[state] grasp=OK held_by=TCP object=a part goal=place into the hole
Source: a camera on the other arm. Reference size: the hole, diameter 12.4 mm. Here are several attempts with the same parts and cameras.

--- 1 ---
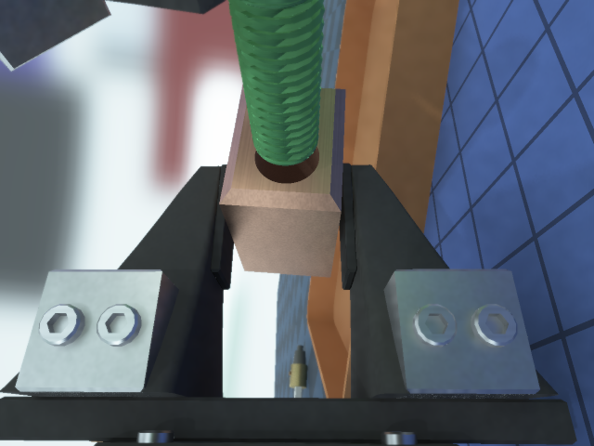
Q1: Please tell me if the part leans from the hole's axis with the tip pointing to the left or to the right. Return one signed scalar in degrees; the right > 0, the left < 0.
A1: 0

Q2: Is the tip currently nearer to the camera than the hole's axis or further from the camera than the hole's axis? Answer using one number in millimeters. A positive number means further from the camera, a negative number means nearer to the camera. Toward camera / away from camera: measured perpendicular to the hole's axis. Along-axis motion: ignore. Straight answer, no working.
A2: 0.0

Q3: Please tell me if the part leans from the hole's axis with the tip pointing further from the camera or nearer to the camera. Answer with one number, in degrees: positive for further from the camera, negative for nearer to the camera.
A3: 0

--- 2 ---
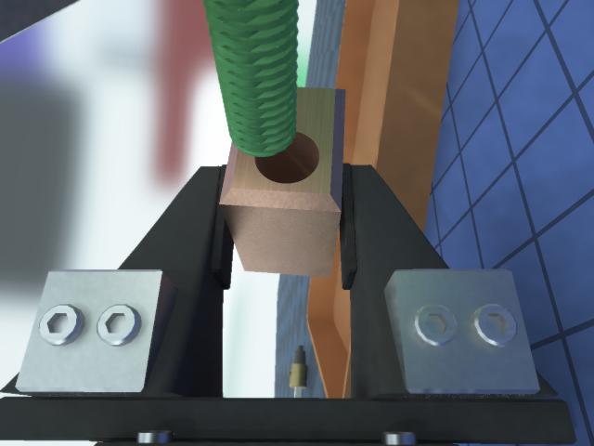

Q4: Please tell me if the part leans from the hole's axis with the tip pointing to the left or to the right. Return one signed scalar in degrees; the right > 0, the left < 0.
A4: -2

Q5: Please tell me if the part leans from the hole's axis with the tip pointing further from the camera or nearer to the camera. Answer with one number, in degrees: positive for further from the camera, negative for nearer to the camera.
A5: -2
